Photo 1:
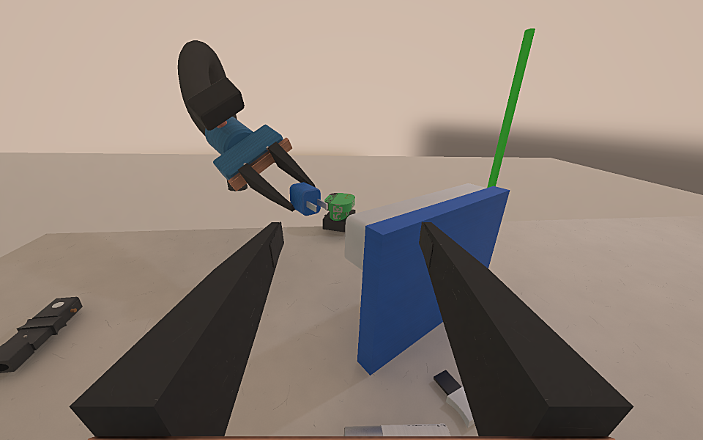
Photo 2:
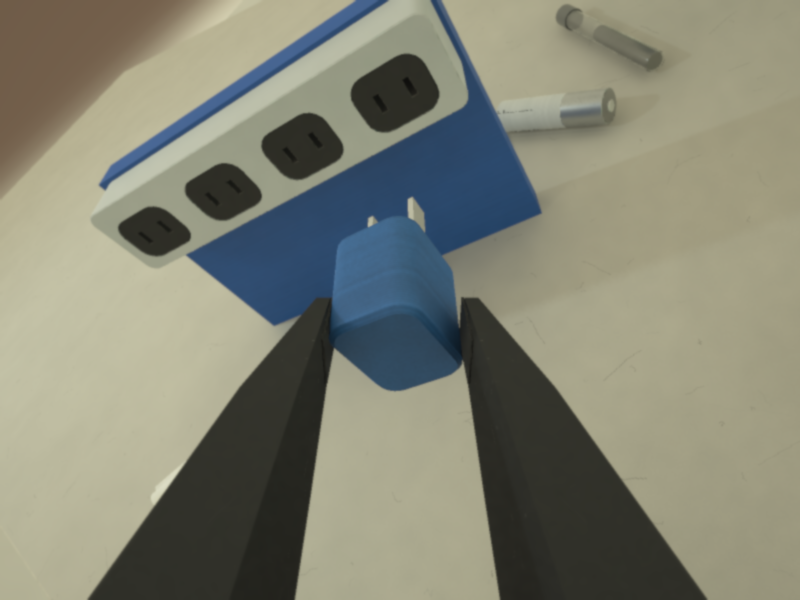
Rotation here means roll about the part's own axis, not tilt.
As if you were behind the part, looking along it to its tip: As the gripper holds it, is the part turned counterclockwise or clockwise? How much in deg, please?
counterclockwise, 31°
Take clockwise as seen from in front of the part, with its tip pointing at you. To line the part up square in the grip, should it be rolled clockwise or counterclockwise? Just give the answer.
counterclockwise
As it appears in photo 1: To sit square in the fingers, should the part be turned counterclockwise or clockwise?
counterclockwise
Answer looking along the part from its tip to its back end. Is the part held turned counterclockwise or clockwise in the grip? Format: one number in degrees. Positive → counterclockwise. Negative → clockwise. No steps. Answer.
-31
